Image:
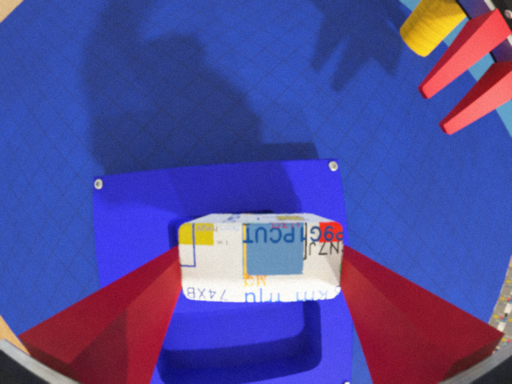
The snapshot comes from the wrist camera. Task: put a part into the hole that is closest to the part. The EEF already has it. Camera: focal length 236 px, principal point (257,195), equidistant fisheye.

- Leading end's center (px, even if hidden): (260,240)
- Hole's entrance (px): (224,242)
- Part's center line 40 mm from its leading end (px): (261,261)
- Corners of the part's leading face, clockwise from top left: (208,215), (313,214), (312,263), (209,264)
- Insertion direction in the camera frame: [-0.15, 0.14, 0.98]
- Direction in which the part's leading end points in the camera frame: [0.01, 0.01, 1.00]
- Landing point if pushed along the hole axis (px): (259,240)
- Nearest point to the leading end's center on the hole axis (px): (224,243)
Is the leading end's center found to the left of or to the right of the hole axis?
Right
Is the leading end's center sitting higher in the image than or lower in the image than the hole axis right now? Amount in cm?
Higher, 0.14 cm
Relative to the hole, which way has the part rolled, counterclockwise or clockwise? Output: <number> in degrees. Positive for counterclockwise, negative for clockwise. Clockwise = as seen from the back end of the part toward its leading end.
-5
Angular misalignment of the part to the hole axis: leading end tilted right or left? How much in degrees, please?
Right, 9 degrees
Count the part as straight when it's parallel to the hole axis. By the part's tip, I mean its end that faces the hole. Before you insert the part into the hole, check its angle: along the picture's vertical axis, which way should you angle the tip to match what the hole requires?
Down
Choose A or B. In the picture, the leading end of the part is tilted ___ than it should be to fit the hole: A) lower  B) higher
B
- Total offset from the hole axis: 1.88 cm
